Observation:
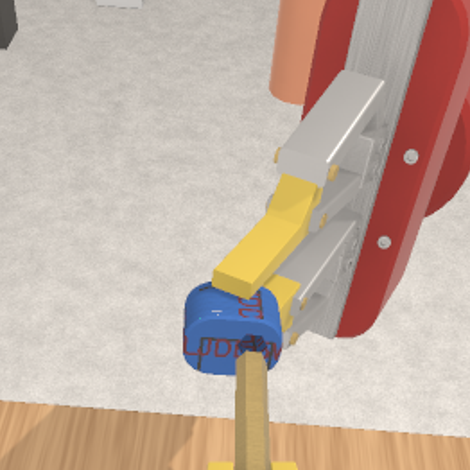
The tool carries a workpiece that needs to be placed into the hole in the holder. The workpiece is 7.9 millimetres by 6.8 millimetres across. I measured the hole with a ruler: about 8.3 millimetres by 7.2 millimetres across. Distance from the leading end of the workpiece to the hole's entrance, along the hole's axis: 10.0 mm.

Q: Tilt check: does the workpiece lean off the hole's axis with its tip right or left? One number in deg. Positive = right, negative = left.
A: 2
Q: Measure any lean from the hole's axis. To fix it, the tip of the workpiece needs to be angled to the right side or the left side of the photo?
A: It needs to be angled to the left side.
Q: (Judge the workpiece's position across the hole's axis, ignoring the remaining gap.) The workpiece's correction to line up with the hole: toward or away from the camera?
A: Away
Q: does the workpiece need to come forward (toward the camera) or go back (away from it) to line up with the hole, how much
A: back, 3 mm
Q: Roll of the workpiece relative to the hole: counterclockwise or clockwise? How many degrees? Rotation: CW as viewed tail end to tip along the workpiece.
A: clockwise, 2°
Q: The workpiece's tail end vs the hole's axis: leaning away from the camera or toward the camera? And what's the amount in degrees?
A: 0°
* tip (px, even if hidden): (251, 361)
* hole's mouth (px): (252, 345)
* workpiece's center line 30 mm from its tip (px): (252, 449)
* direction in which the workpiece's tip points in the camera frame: [0.04, -0.70, 0.71]
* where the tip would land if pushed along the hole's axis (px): (249, 336)
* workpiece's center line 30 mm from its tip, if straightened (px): (258, 449)
